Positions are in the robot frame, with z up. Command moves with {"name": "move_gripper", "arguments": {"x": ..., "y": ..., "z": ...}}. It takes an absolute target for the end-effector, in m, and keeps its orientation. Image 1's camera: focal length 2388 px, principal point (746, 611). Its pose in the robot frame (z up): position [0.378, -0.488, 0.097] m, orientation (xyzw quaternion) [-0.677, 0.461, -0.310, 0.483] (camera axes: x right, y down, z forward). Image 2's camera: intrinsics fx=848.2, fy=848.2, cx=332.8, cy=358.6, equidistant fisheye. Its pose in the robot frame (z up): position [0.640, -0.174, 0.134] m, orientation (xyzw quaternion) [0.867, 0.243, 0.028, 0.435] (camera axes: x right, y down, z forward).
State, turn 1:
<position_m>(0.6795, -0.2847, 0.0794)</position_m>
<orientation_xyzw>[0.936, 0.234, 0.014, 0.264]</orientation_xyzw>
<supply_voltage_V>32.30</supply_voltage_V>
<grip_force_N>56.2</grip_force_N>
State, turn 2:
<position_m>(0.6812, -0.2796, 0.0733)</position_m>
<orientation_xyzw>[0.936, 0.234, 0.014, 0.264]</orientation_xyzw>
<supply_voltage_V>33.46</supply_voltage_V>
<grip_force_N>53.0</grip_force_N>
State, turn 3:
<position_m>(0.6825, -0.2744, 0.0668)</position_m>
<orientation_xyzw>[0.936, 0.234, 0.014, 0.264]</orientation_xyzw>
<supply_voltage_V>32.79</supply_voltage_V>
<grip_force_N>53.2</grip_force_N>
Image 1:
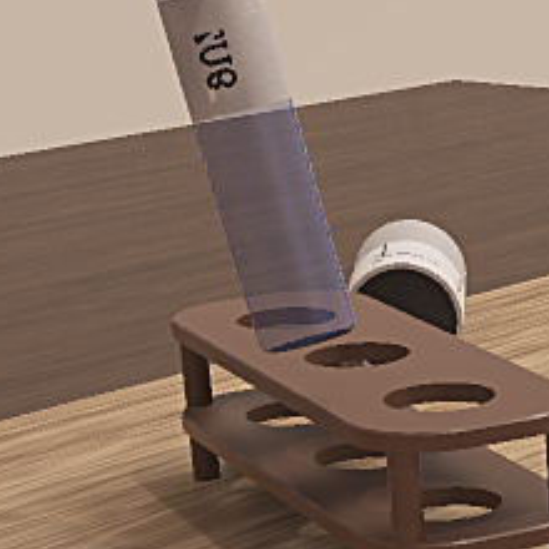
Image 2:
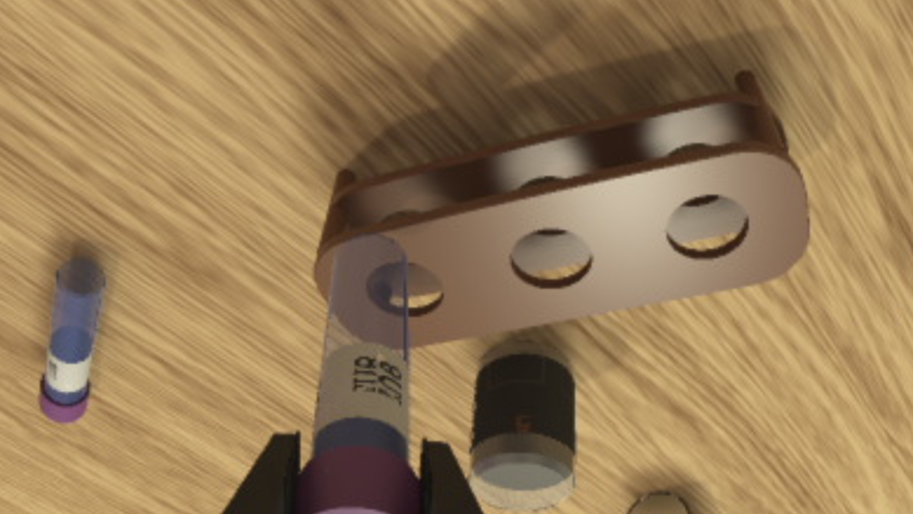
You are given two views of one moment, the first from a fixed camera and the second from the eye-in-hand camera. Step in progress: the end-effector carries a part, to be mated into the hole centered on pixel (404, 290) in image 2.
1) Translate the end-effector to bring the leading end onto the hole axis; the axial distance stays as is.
{"name": "move_gripper", "arguments": {"x": 0.6971, "y": -0.2880, "z": 0.0668}}
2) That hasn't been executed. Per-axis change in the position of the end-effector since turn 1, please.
(0.0030, 0.0103, -0.0126)
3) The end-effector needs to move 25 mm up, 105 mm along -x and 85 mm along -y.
{"name": "move_gripper", "arguments": {"x": 0.5775, "y": -0.3594, "z": 0.0918}}
